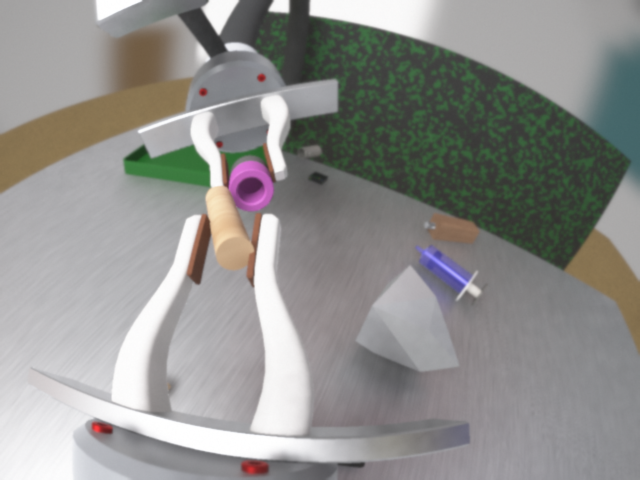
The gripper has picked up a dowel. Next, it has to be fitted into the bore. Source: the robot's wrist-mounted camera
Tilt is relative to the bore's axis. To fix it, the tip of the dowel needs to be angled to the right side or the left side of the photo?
It needs to be angled to the right side.
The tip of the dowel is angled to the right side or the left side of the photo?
It is angled to the left side.
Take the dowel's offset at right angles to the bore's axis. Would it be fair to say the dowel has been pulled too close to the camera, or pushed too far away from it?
pushed
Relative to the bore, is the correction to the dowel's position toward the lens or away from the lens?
Toward the lens
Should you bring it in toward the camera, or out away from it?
In toward the camera
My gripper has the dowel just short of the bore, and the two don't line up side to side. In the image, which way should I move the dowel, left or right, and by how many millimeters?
Right, 13.3 mm
